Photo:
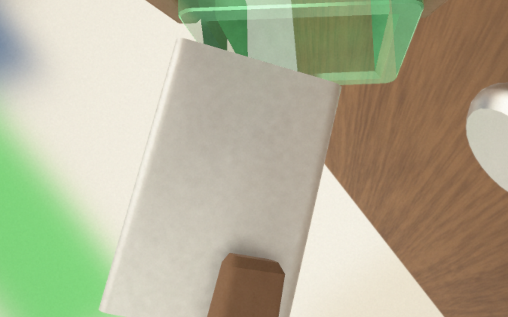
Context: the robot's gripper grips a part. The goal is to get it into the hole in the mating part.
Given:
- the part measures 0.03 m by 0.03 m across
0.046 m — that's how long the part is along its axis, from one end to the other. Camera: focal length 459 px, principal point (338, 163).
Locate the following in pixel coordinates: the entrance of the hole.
(308, 55)
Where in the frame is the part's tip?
(256, 83)
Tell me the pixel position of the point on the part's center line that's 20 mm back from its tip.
(232, 177)
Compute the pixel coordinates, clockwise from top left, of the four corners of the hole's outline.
(215, 24), (390, 18), (375, 76), (248, 82)
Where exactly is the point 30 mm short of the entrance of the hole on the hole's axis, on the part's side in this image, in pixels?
(313, 198)
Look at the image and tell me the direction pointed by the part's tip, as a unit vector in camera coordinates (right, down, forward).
[0.21, -0.97, 0.14]
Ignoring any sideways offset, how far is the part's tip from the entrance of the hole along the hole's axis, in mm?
6 mm
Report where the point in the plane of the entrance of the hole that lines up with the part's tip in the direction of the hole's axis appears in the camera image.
(256, 56)
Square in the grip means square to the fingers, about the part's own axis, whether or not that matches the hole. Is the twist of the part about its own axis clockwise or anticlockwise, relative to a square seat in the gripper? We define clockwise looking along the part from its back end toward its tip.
anticlockwise
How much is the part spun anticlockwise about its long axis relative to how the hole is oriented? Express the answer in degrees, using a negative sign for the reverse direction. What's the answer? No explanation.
-14
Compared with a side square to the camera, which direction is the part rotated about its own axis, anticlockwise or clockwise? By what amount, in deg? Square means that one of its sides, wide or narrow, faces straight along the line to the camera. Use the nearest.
0 deg
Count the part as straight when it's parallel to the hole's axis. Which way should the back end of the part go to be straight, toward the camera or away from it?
Toward the camera, by 2°.
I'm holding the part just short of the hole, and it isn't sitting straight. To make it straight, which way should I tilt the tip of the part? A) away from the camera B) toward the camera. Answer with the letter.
A
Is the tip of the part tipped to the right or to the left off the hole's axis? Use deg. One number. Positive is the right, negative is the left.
15
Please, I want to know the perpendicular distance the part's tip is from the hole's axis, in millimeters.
11
